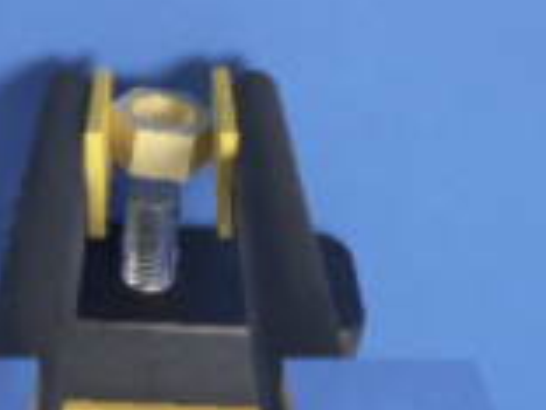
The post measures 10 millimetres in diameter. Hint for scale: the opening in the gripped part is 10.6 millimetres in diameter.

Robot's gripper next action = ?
Tilt the gripped part's back end 4° left and 9° closer to the camera, pivoting on its leading end. Move the gripped part 1.6 mm farther from the camera. Then guide it straight on.

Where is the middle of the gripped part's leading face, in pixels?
(157, 155)

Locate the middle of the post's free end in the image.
(155, 187)

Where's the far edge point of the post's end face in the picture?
(157, 171)

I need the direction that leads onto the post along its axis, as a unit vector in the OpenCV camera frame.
[-0.07, 0.82, 0.57]

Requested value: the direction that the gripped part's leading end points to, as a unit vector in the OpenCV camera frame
[-0.15, 0.89, 0.44]

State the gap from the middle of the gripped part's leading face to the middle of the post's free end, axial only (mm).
8.2

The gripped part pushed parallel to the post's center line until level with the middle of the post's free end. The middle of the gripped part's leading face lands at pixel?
(153, 193)

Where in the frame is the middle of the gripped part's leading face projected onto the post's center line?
(159, 150)
